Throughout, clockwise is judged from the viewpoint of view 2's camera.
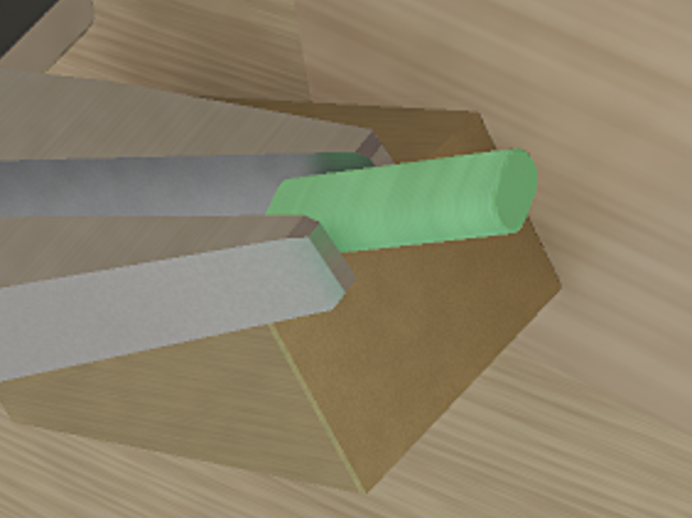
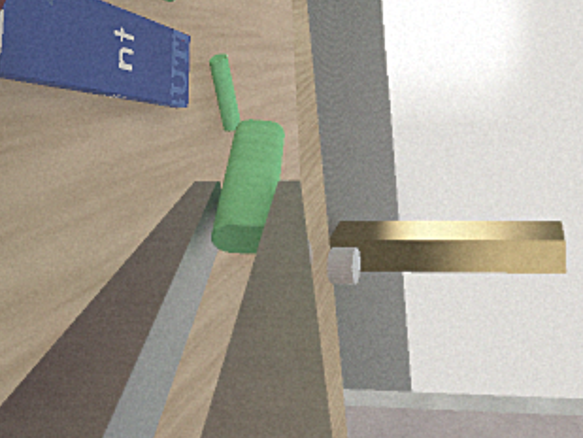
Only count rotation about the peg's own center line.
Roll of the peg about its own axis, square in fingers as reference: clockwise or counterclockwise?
Clockwise
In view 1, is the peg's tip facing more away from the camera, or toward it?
Toward
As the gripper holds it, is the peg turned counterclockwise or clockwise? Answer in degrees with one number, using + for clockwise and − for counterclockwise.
10.6
